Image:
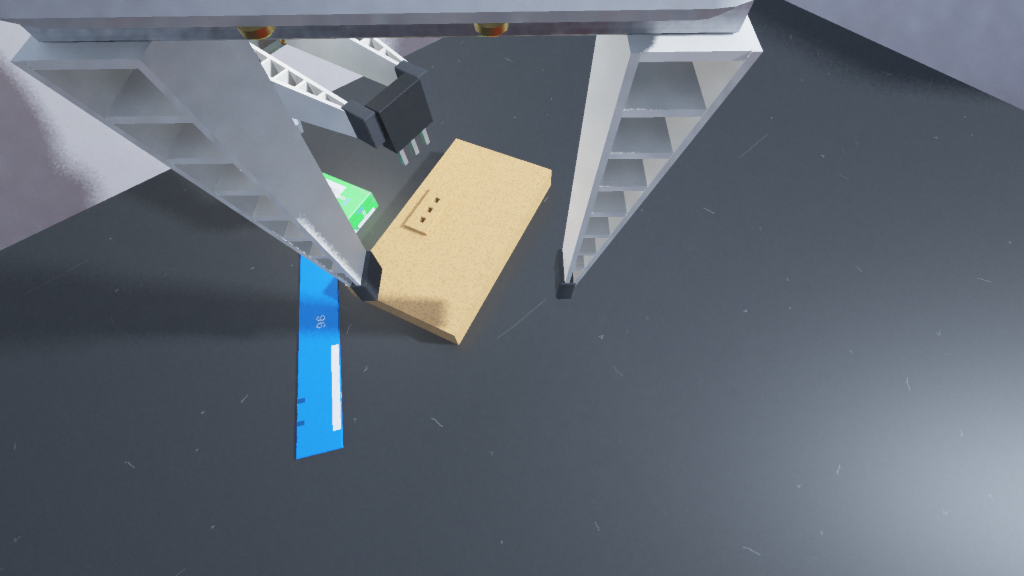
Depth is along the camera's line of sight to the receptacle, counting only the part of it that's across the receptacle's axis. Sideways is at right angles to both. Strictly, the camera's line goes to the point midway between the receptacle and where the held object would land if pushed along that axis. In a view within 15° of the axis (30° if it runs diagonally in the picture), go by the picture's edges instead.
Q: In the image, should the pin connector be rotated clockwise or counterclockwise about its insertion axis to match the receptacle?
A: counterclockwise
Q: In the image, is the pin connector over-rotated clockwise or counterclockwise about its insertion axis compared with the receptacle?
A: clockwise
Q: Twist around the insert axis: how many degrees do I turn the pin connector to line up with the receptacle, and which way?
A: 10.1°, counterclockwise
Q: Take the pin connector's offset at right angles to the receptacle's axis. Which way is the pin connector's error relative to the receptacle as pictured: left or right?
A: Right
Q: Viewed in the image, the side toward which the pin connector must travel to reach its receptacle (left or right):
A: Left
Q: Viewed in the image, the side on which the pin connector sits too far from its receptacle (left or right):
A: Right
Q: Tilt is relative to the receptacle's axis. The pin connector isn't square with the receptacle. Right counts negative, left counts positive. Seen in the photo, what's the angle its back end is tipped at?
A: 2.4°
